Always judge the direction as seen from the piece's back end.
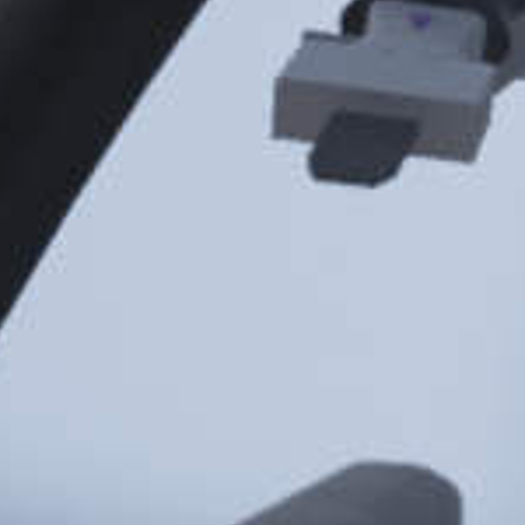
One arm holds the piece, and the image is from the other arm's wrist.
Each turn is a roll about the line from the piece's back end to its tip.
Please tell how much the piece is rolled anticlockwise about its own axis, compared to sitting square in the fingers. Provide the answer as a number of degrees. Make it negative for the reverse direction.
6.8
